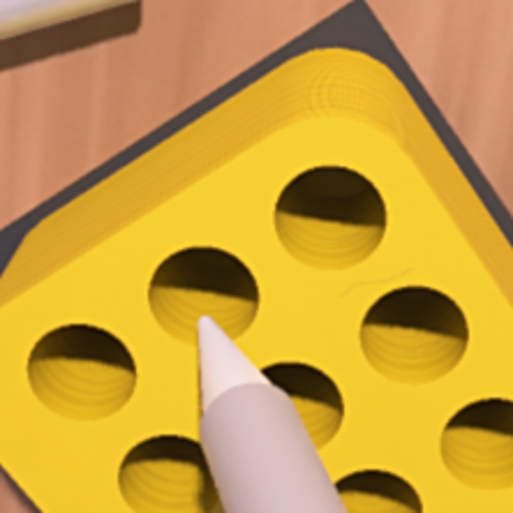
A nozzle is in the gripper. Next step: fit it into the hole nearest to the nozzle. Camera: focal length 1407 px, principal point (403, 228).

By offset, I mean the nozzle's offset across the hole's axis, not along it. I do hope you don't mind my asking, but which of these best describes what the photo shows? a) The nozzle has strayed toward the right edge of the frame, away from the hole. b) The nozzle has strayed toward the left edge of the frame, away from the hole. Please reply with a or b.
a
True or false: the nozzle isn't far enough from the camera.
False
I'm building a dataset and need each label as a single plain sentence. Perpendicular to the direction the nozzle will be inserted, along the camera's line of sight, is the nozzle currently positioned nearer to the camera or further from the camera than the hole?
It is positioned further from the camera.
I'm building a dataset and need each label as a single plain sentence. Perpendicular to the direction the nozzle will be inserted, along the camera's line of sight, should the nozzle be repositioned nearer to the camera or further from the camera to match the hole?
It should be repositioned nearer to the camera.
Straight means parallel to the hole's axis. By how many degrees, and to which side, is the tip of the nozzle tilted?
15.1° to the left
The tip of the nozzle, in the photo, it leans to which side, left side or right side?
left
